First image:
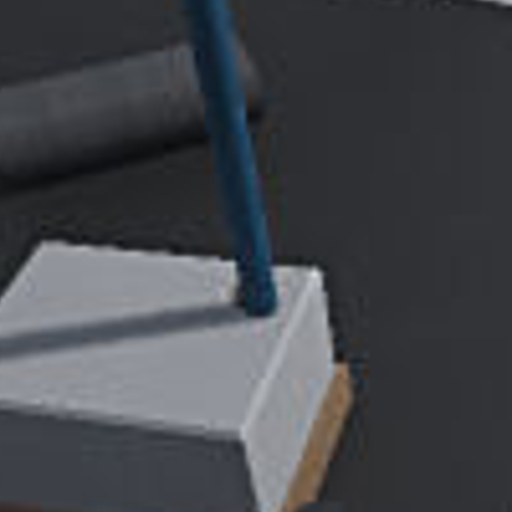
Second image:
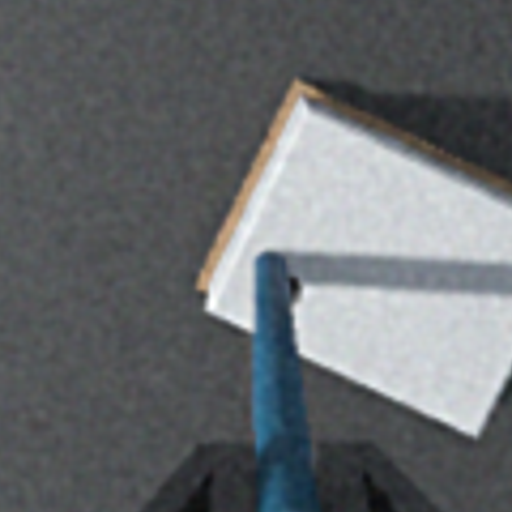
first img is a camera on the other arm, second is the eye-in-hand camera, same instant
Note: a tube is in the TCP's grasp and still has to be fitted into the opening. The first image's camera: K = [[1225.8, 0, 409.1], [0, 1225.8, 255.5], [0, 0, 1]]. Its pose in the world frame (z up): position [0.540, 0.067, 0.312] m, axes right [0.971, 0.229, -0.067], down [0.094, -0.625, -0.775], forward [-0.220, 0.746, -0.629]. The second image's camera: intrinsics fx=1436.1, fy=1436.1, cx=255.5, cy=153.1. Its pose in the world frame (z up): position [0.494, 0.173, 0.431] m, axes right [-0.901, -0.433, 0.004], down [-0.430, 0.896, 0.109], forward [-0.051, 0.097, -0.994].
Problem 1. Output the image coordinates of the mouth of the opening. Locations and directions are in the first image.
[242, 293]
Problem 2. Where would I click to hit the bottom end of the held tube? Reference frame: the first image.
[261, 307]
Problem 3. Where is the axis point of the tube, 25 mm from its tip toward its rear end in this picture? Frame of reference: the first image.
[239, 192]
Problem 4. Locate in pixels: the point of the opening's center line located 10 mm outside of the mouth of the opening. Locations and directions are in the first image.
[233, 249]
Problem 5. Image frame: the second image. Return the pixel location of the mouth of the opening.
[285, 292]
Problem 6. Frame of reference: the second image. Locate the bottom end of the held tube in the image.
[269, 266]
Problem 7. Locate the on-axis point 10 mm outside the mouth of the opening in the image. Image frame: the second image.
[286, 304]
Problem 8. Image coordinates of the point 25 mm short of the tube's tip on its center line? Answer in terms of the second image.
[271, 294]
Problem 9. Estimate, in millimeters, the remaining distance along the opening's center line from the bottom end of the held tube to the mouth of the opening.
0.1 mm
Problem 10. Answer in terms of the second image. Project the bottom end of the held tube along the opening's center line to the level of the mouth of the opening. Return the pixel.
[269, 266]
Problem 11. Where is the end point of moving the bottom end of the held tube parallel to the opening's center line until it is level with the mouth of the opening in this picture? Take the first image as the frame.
[262, 308]
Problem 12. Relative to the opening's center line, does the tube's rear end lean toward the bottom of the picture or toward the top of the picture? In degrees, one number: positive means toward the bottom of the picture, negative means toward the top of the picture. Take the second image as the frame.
0
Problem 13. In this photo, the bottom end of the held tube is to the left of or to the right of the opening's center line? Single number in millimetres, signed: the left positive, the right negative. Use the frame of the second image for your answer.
2.9
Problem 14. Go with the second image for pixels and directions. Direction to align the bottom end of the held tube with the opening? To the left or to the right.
right
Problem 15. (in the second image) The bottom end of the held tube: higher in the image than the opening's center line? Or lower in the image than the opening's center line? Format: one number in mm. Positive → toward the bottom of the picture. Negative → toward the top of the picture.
-5.0
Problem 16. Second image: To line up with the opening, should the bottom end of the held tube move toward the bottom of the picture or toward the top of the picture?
down
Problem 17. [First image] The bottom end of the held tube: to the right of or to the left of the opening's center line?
right
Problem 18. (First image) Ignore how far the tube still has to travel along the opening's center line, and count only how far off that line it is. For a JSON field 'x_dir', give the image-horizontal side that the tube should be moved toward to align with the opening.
left
